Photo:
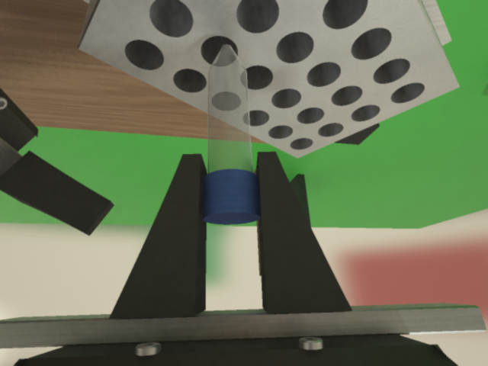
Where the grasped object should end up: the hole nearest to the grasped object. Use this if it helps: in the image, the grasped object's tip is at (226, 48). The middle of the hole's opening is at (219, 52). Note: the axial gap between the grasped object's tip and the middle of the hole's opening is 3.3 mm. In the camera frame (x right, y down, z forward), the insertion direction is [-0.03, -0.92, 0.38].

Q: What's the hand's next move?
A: Swing the grasped object's tail end 3° toward the viewer, pivoting on its leading end. Move the grasped object 2.9 mm to the left and 5.1 mm away from the viewer. Then guide it straight in.
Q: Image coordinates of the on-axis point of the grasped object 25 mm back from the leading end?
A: (228, 101)
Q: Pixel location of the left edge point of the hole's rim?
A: (200, 51)
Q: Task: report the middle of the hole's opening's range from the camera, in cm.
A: 12.5 cm
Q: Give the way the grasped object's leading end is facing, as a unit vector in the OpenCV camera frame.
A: [-0.04, -0.94, 0.34]
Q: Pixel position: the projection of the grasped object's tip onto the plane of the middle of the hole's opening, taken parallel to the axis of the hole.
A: (226, 41)
